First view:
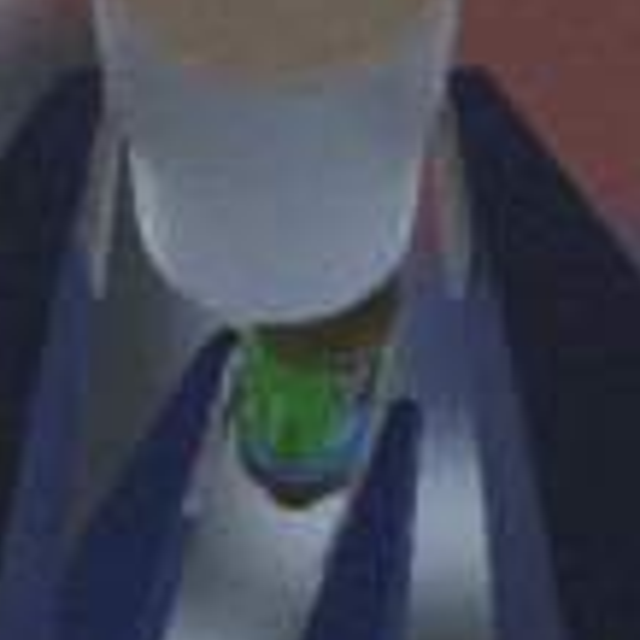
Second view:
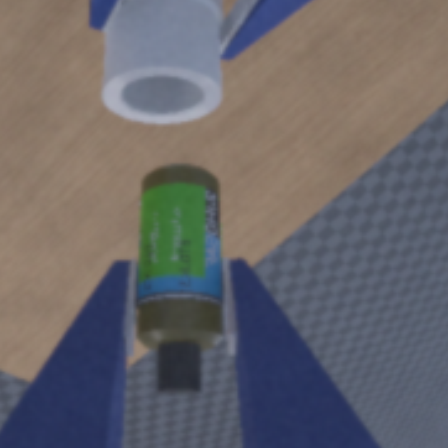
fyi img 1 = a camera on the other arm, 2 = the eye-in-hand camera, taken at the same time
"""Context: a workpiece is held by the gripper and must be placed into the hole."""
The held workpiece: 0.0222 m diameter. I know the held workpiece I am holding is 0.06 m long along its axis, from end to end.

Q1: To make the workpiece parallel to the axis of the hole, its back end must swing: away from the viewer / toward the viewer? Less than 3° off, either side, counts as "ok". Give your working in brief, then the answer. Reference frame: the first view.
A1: Leading end at (326, 279)
50 mm back along its center line: (299, 455)
If it were straight, that would be at (317, 430)
The difference has a component of 25.9 px toward the viewer
At about 5.39 px/mm, that's 25.9 / 5.39 = 4.8 mm
Its back end leans asin(4.8 / 50) = 6° that way, so its leading end points away from the viewer
Answer: Away
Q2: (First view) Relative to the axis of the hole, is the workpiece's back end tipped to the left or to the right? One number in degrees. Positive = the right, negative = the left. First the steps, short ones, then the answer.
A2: Leading end at (326, 279)
50 mm back along its center line: (299, 455)
If it were straight, that would be at (317, 430)
The difference has a component of 16.8 px to the left
At about 5.98 px/mm, that's 16.8 / 5.98 = 2.8 mm
Its back end leans asin(2.8 / 50) = 3° that way, so its leading end points to the right
Answer: -3
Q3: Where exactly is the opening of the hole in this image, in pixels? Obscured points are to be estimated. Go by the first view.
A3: (275, 203)
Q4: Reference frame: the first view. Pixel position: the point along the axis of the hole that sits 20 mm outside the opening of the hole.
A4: (275, 284)
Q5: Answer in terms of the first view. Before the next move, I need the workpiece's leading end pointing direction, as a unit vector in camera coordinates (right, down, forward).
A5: [0.06, -0.70, -0.71]
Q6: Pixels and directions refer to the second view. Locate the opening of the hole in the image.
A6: (162, 97)
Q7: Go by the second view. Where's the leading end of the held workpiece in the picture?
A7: (180, 178)
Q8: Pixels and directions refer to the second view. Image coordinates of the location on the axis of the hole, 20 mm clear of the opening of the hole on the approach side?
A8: (161, 161)
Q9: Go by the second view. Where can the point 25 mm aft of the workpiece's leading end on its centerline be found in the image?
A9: (179, 262)
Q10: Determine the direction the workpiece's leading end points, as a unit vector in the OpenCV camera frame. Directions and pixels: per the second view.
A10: [0.00, -0.93, 0.37]
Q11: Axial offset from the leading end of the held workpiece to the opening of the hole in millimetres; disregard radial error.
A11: 23.1 mm
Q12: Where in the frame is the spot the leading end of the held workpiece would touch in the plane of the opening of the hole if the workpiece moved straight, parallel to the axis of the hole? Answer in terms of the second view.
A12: (179, 105)
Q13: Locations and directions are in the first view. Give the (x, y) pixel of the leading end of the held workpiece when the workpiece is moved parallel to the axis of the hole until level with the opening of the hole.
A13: (331, 185)
